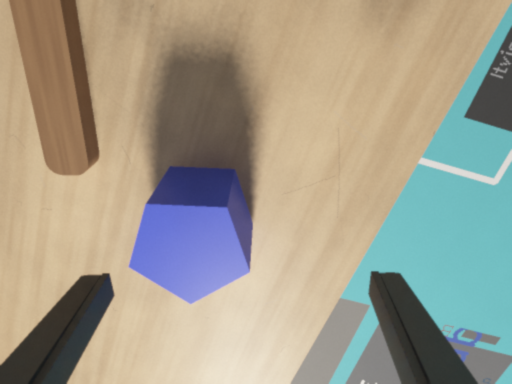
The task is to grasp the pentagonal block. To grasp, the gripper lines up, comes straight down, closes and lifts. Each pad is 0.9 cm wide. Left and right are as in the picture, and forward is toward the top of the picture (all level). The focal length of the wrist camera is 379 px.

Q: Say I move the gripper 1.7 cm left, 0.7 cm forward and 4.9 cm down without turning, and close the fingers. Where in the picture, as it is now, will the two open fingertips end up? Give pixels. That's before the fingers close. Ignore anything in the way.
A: (113, 198) and (303, 195)

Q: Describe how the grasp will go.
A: It's held firmly, and lifts cleanly.
